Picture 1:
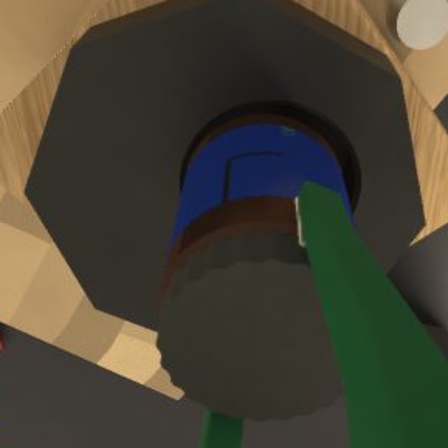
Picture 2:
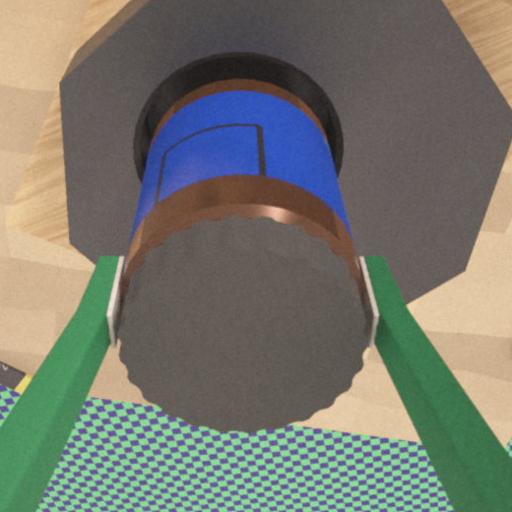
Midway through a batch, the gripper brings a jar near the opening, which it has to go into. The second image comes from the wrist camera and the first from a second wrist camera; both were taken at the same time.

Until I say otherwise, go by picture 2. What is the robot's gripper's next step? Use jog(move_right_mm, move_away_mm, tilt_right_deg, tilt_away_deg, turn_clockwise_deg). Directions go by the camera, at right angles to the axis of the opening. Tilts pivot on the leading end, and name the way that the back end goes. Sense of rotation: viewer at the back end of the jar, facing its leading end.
jog(-0.3, -2.5, 0, 0, 0)

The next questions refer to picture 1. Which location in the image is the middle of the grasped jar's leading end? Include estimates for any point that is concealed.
(263, 187)

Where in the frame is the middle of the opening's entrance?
(270, 188)

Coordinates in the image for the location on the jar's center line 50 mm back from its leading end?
(264, 268)

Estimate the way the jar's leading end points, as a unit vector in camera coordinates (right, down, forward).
[0.00, -0.59, 0.81]

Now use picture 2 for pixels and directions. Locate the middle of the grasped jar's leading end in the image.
(239, 163)

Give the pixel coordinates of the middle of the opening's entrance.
(238, 155)

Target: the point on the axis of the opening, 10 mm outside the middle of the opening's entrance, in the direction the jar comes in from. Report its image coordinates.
(238, 171)

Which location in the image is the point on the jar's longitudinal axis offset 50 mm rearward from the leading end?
(241, 256)

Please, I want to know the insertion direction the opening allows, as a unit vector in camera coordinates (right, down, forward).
[0.00, -0.59, 0.81]

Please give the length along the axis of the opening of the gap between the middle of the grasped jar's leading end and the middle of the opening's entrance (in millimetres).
0.2 mm

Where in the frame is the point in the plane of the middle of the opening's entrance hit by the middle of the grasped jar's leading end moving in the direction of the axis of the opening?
(239, 162)

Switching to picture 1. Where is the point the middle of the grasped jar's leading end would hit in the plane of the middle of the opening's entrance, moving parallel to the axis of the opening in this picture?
(263, 187)

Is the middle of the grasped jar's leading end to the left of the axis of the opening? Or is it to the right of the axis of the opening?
Left

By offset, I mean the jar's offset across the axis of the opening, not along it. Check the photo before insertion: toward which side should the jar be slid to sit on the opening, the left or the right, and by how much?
The right, 2.4 mm

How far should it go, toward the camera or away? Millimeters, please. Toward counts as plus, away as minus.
-0.7 mm
